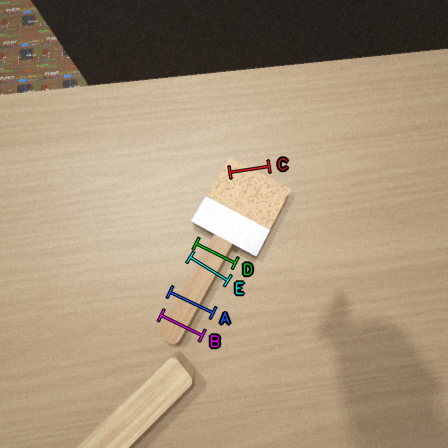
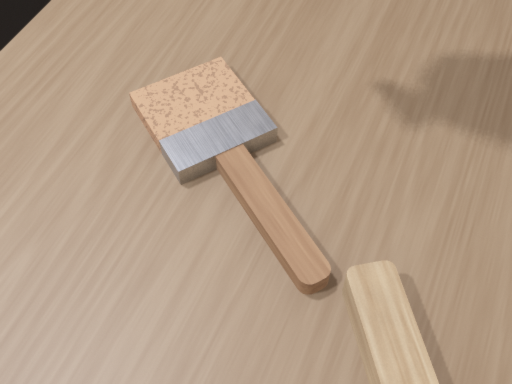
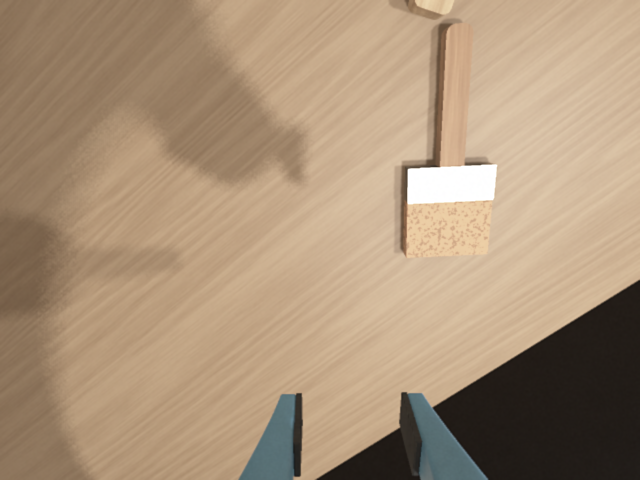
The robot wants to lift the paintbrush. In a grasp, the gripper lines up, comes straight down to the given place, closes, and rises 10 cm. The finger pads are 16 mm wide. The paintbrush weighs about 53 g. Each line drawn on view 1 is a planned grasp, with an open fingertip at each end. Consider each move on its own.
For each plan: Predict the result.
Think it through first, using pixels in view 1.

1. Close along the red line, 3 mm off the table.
Open fingertips: (229, 172) and (269, 166)
Way in: a finger hits the paintbrush at (231, 175).
Answer: A finger hits the paintbrush on the way in.

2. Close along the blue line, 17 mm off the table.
Open fingertips: (169, 292) and (213, 312)
Way in: clear.
Between the pads: nothing. They close 5 mm short of it.
Answer: The fingers miss it, and close on air.
